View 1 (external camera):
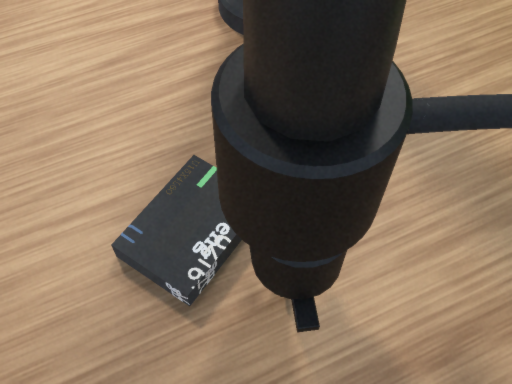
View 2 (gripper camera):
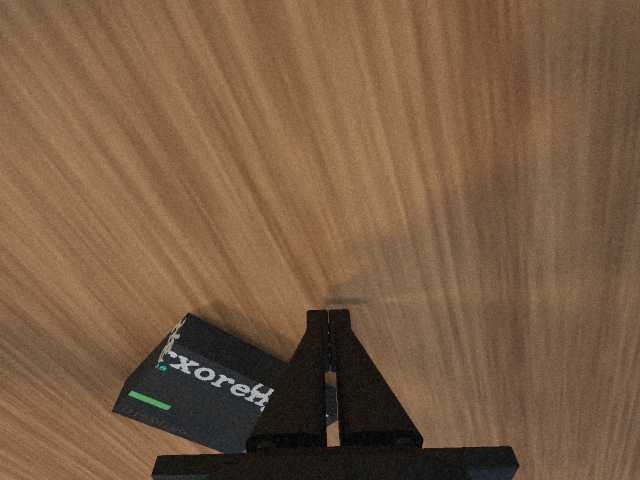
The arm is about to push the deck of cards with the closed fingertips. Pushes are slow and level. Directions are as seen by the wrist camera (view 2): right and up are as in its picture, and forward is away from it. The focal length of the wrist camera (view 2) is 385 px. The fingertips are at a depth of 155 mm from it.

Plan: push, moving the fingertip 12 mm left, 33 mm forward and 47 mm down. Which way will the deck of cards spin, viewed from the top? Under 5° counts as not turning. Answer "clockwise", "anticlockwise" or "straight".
clockwise

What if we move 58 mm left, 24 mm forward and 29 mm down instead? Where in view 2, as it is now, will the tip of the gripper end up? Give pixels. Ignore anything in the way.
(202, 368)
